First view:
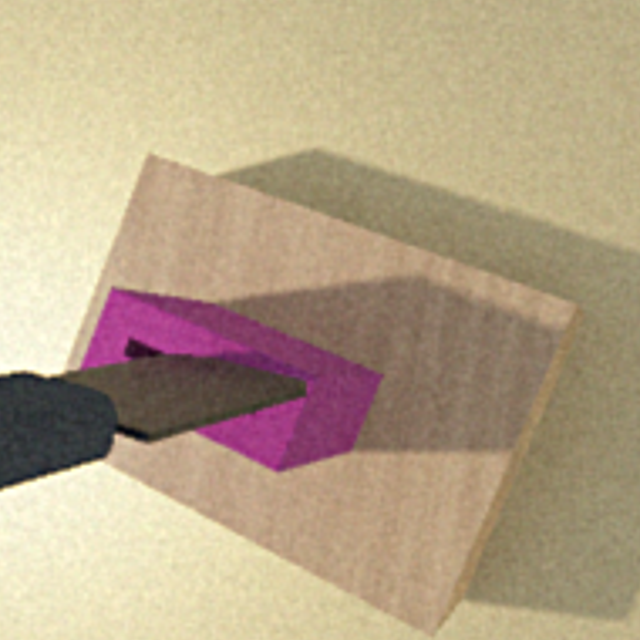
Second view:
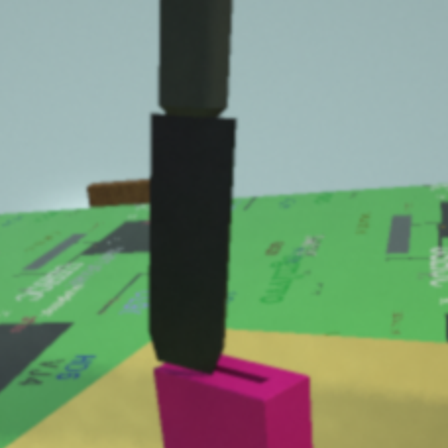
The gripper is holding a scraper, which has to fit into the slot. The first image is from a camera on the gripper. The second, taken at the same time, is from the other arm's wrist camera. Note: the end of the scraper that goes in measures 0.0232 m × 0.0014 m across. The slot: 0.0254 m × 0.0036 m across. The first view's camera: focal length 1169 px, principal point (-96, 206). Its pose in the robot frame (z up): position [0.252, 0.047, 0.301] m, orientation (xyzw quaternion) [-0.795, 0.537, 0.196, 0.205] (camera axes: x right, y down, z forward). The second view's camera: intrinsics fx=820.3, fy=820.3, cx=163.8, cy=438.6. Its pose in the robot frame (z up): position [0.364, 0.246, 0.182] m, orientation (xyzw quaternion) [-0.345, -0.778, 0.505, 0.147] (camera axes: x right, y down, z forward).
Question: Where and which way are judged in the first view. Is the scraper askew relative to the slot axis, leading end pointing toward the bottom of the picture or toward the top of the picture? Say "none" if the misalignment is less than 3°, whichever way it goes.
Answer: up
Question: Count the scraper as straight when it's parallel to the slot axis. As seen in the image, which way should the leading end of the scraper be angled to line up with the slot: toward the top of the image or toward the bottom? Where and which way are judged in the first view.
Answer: bottom
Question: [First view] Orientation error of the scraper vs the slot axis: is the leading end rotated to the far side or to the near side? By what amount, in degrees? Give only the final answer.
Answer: near side, 7°
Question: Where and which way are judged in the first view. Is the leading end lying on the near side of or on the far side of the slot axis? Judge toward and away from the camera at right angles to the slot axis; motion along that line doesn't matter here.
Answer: near side
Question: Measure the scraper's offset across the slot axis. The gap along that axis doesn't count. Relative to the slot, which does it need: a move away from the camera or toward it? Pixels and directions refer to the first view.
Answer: away
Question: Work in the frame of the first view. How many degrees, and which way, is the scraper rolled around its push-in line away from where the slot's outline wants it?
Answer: 11° counterclockwise.
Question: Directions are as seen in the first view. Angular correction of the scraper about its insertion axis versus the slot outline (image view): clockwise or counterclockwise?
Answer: clockwise
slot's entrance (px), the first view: (190, 375)
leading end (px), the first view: (255, 369)
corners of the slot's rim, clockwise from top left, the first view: (129, 336), (262, 397), (254, 416), (122, 355)
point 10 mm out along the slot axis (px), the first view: (170, 375)
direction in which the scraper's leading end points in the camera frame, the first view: [0.62, 0.02, 0.78]
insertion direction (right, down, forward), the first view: [0.53, 0.12, 0.84]
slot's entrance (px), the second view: (228, 371)
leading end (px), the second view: (184, 367)
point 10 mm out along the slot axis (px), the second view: (224, 334)
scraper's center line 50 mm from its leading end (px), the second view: (190, 168)
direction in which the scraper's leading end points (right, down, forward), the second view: [-0.02, 0.91, 0.42]
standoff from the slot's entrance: 0.9 mm
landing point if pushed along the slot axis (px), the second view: (185, 371)
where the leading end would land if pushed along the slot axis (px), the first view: (257, 369)
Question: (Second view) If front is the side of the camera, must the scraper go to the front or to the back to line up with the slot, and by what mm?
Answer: To the front, 3.4 mm.
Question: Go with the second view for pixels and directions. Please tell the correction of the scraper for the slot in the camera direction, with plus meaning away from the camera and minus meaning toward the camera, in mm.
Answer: -3.4 mm
